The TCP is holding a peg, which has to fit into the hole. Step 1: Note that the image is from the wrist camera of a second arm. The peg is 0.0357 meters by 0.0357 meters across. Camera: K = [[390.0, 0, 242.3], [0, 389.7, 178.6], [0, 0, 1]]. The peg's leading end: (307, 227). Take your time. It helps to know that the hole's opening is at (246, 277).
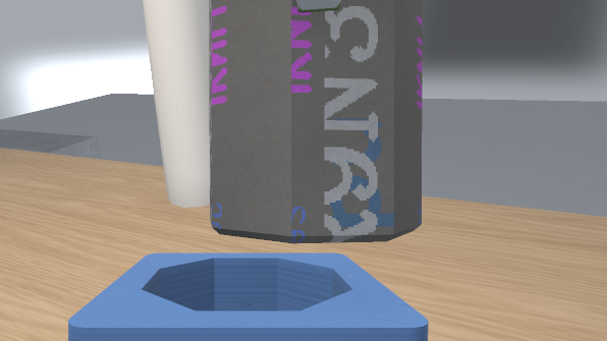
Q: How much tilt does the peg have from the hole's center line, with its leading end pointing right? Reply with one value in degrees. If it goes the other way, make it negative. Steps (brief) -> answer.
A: Leading end at (307, 227)
30 mm back along its center line: (307, 64)
If it were straight, that would be at (307, 64)
The difference has a component of 0.0 px left
At about 5.5 px/mm, that's 0.0 / 5.5 = 0.0 mm
Its tail end leans asin(0.0 / 30) = 0° that way
Answer: 0
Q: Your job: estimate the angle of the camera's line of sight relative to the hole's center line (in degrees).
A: 75 degrees
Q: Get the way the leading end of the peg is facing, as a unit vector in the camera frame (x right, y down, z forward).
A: [0.00, 1.00, 0.01]
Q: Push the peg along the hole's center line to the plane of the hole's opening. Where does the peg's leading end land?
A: (307, 280)
